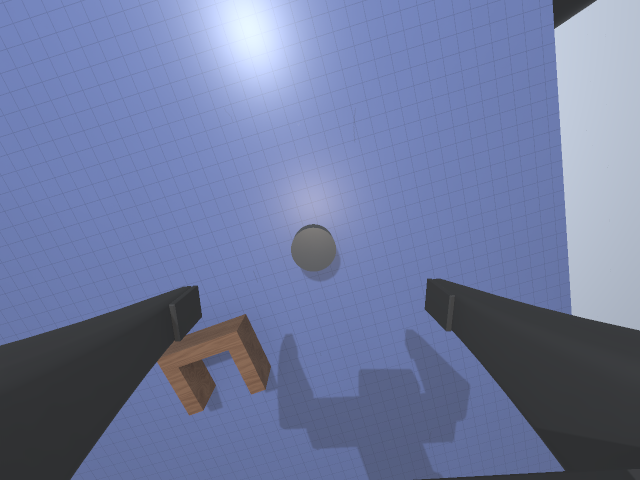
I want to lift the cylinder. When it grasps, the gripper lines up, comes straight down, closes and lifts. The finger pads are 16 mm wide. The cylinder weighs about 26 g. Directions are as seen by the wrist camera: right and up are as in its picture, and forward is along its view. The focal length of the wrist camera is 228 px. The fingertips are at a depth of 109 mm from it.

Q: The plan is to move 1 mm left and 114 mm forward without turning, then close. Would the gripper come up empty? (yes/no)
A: yes

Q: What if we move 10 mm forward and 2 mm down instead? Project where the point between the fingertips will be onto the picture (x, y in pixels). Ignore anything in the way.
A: [315, 295]

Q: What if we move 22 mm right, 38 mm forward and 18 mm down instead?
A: [350, 309]

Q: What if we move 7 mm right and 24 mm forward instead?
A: [327, 286]

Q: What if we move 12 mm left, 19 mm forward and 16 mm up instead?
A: [294, 260]
